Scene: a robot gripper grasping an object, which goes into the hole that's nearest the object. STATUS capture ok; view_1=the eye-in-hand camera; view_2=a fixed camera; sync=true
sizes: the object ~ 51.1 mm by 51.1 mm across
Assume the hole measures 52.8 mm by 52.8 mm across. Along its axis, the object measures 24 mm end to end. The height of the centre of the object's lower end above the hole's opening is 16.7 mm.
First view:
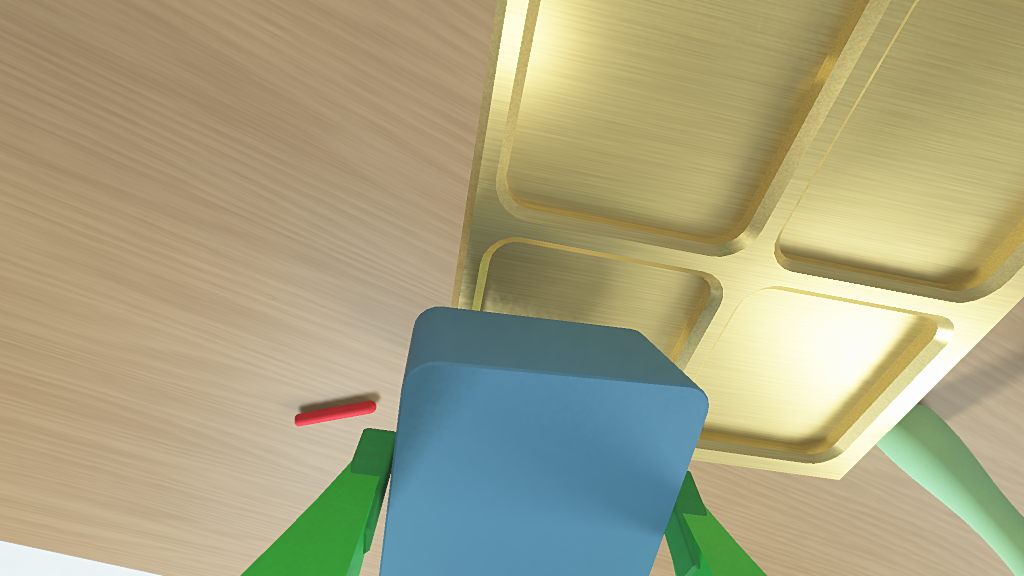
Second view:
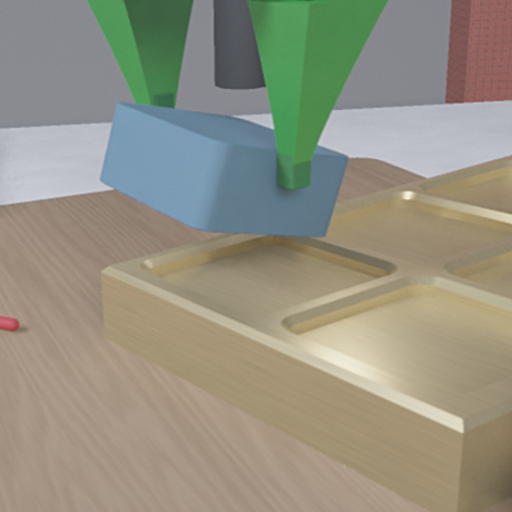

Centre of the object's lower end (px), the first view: [518, 422]
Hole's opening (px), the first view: [578, 353]
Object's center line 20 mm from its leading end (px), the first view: [536, 489]
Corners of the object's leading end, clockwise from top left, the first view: [416, 302], [652, 330], [597, 514], [390, 509]
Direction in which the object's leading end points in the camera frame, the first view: [-0.15, -0.31, 0.94]
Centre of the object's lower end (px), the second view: [210, 208]
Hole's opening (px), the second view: [265, 266]
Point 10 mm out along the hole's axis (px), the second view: [265, 233]
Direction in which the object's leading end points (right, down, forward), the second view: [-0.20, 0.93, 0.31]
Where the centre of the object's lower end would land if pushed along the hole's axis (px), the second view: [211, 261]
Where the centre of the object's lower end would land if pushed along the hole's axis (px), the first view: [517, 370]
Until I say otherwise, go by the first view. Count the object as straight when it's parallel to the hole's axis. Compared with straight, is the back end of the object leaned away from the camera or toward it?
Toward the camera
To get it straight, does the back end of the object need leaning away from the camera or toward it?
Away from the camera
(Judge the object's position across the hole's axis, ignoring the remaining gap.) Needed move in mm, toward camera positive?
3.9 mm
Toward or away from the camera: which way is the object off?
Away from the camera
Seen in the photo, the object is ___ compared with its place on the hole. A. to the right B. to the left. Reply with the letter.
B
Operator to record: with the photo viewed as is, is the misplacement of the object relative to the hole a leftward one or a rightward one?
Leftward
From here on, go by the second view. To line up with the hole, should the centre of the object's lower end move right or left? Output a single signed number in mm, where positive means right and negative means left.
15.7
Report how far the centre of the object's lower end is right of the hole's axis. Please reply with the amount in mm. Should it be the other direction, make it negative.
-15.7
